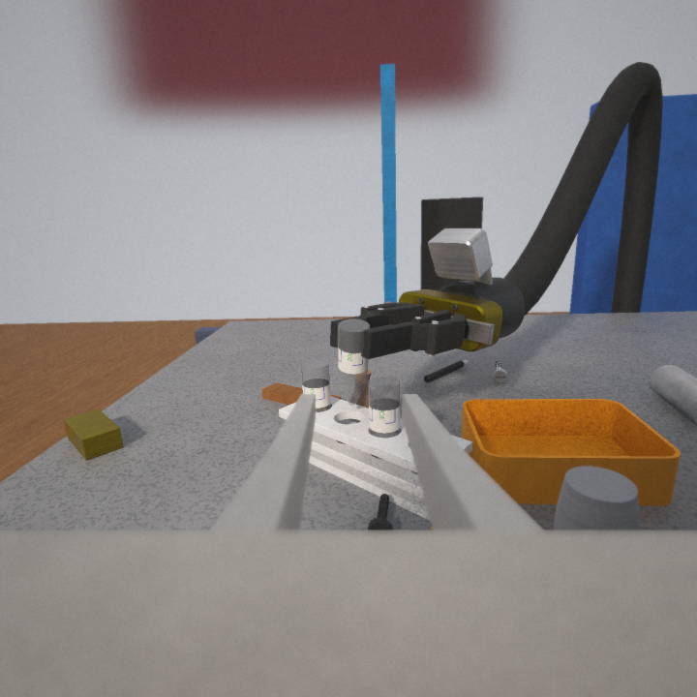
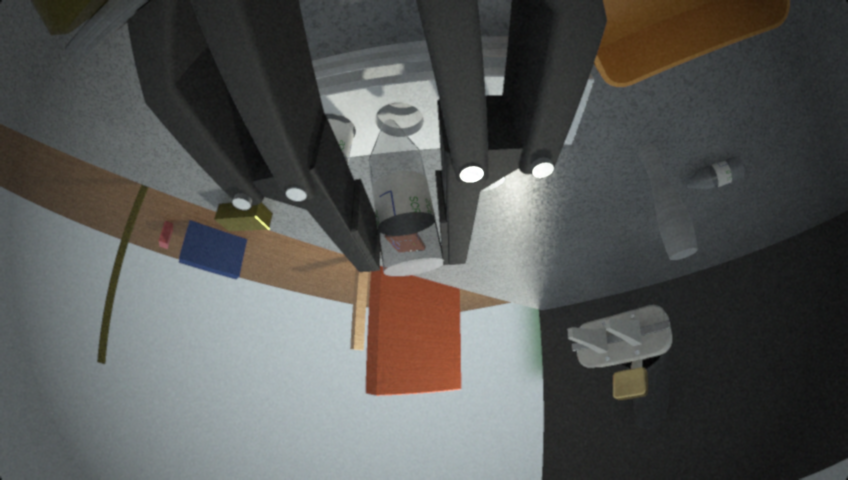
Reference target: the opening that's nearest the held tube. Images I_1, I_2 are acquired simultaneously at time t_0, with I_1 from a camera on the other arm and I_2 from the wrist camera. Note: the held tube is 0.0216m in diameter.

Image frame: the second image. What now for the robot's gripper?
Swing the held tube's rear end 12 deg to the left and 3 deg nearer to the camera, pivoting on its leading end. Move the held tube 0.46 cm to the right and 0.59 cm further from the camera. Then slide it straight in.
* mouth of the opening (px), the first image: [349, 417]
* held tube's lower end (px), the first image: [351, 403]
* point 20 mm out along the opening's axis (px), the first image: [347, 392]
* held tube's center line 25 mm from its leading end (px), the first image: [352, 375]
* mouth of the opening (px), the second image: [399, 120]
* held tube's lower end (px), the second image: [389, 123]
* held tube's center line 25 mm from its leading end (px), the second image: [396, 169]
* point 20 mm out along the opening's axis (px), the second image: [396, 152]
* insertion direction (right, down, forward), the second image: [0.01, -0.92, 0.40]
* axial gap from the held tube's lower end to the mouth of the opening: 0.83 cm
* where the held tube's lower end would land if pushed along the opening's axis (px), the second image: [390, 110]
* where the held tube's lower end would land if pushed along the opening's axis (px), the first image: [352, 413]
